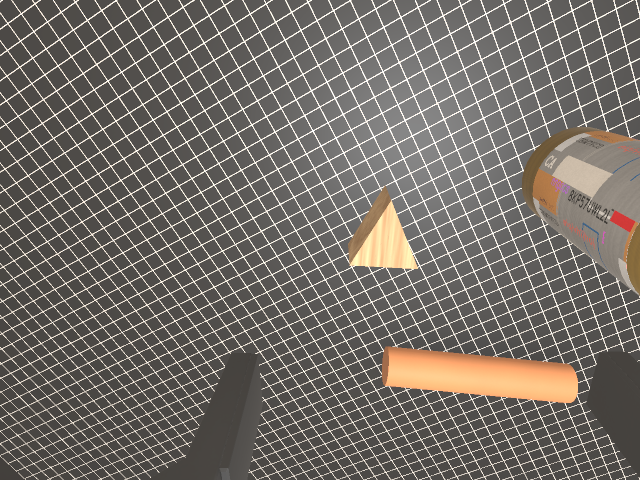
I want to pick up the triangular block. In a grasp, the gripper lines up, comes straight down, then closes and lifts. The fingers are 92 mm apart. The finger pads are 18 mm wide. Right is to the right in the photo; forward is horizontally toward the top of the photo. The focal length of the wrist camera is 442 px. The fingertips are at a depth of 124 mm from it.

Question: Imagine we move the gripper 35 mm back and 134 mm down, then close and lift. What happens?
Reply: The fingers miss it, and close on air.

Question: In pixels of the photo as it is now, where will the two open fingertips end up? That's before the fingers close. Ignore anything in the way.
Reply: (299, 273) and (455, 272)

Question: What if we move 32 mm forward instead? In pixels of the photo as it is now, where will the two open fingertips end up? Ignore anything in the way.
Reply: (254, 278) and (621, 275)
